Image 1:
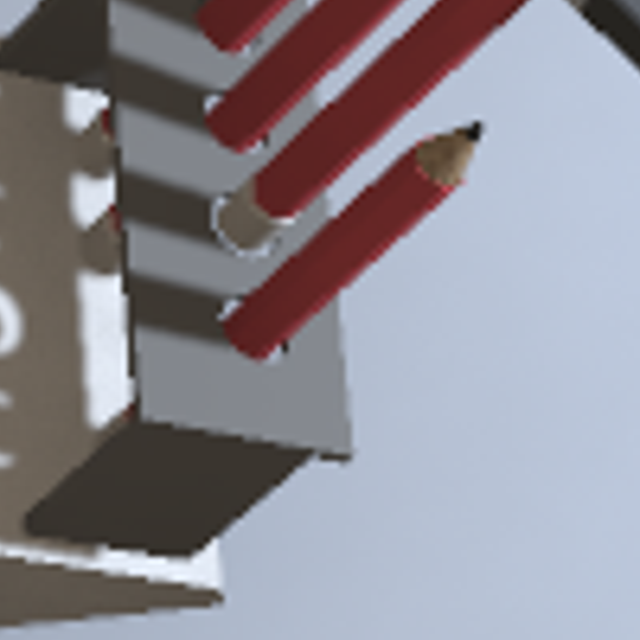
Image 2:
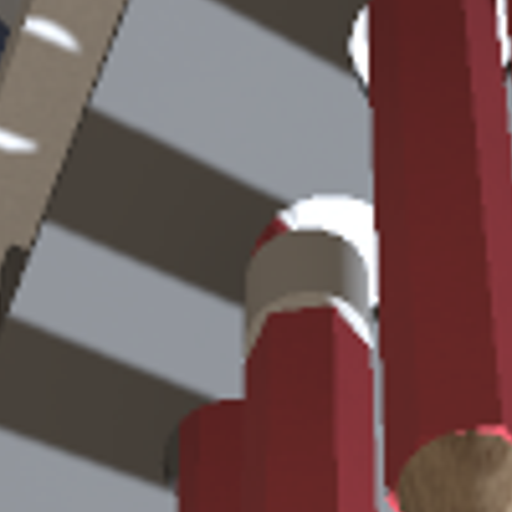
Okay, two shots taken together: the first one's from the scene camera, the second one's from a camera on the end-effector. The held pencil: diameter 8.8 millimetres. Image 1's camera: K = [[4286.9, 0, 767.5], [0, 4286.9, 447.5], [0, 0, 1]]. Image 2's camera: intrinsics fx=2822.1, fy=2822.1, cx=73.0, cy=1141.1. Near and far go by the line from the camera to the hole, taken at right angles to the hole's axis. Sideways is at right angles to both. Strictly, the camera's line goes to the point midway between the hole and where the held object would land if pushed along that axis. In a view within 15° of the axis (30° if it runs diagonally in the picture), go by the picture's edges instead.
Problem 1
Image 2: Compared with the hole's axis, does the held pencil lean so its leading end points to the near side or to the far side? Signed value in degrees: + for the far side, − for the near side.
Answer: 0

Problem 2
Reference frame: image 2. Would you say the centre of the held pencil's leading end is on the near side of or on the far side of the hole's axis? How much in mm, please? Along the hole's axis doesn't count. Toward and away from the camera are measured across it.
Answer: 0.5 mm to the far side
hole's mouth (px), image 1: (246, 224)
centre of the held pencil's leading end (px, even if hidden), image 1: (240, 228)
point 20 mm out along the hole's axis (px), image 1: (314, 159)
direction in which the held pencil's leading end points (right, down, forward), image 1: [-0.58, 0.43, 0.70]
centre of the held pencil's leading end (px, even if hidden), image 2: (306, 277)
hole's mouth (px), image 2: (328, 268)
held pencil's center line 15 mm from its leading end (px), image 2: (307, 394)
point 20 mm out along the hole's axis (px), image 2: (331, 426)
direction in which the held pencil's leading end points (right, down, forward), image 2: [0.05, -0.73, 0.68]
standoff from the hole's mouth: 0.1 mm
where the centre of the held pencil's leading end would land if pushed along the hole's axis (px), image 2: (306, 276)
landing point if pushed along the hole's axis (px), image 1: (239, 229)

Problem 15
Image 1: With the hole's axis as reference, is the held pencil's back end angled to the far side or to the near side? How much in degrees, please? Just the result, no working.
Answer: 0°
